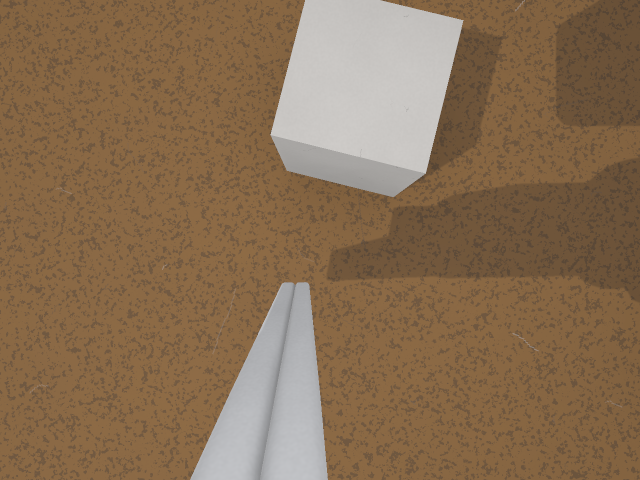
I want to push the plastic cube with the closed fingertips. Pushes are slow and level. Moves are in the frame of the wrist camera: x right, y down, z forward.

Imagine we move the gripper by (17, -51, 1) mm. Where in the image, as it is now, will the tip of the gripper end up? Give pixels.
(343, 154)

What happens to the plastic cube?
It slides along with almost no turn.

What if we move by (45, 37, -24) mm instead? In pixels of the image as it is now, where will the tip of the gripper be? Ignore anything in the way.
(443, 434)

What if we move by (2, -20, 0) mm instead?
(302, 238)

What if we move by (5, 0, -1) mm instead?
(310, 295)

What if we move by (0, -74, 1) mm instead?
(296, 92)

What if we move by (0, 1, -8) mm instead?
(294, 303)
